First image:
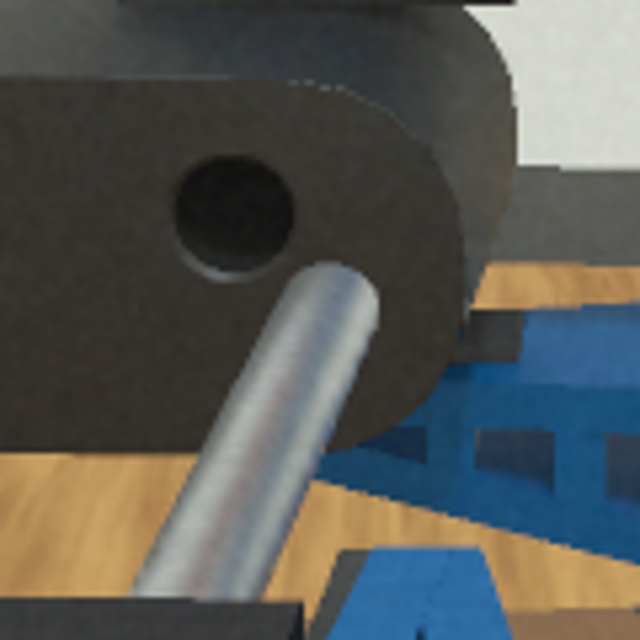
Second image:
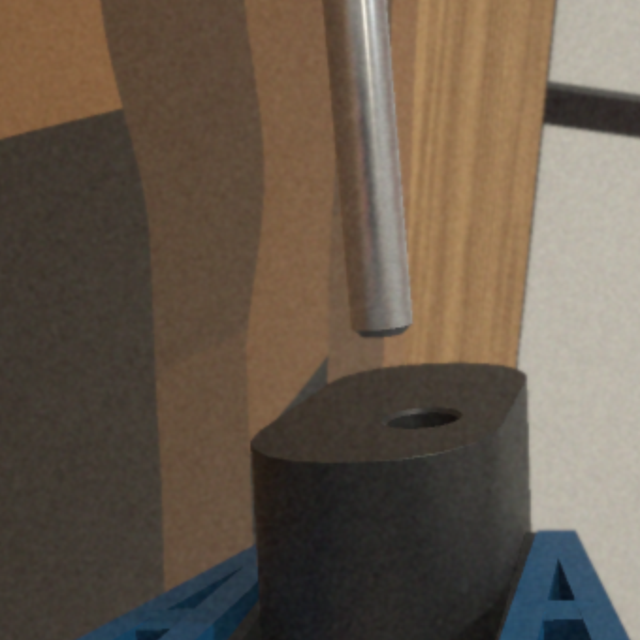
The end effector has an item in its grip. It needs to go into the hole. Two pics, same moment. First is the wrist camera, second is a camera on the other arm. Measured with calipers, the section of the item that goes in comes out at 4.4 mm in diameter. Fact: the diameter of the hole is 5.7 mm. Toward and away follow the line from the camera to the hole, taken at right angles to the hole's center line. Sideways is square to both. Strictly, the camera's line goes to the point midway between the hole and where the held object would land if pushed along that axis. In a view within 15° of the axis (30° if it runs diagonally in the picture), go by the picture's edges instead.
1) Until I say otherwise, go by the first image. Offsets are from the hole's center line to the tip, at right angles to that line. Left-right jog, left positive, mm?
6.0 mm
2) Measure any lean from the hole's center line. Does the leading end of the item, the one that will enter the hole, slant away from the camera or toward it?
toward
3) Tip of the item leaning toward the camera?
Yes
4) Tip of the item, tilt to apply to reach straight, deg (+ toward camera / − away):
-2°
